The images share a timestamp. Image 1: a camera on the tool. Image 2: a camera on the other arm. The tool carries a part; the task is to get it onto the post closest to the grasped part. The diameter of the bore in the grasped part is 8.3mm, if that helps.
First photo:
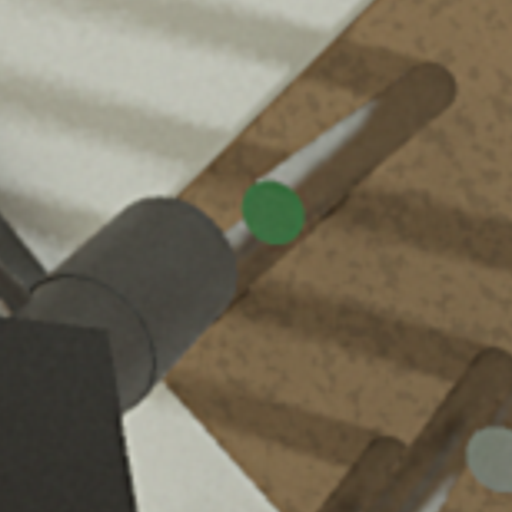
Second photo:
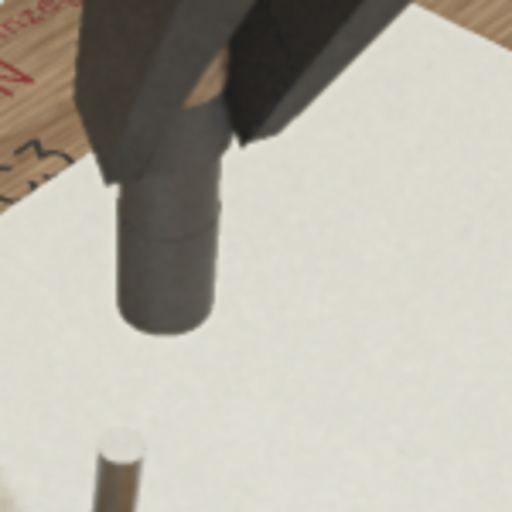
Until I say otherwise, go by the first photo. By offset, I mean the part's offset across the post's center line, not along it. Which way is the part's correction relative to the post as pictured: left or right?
Left
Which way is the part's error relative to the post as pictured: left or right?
Right
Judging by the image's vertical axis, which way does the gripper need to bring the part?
Down
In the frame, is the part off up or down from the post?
up
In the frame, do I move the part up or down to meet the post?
down
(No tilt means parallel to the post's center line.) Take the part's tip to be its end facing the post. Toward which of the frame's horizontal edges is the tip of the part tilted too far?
Toward the top edge
